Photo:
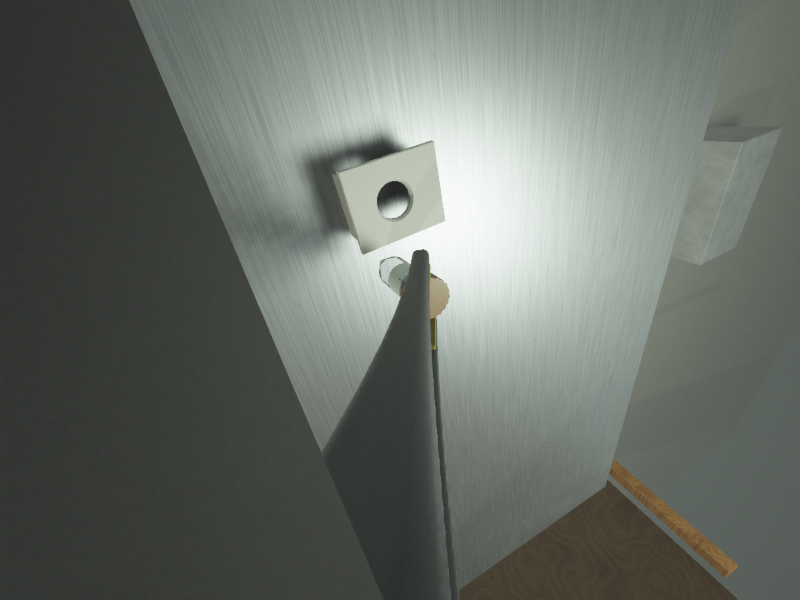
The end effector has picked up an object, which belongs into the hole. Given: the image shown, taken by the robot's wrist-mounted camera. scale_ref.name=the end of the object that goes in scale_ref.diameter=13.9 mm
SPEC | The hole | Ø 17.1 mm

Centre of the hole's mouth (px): [394, 200]
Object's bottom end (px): [382, 262]
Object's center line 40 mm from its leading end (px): [421, 293]
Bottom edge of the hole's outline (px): [395, 219]
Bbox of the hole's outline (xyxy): [377, 181, 411, 219]
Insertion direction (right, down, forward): [-0.42, -0.43, 0.80]
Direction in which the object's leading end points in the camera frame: [-0.42, -0.40, 0.82]
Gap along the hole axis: 1.1 mm
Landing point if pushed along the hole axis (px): [381, 262]
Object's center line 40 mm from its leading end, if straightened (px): [421, 296]
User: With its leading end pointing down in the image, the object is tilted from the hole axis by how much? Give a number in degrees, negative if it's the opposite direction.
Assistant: 2
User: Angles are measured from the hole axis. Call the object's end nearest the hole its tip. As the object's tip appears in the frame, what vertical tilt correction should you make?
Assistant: Tip tilted up
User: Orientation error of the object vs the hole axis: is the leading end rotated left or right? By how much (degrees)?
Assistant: 0°
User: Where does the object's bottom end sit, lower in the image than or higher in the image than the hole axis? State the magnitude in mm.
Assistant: Lower, 28.7 mm
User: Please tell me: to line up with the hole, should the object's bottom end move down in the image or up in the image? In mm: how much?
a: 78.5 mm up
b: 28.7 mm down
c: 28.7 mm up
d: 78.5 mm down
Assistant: c
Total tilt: 2°
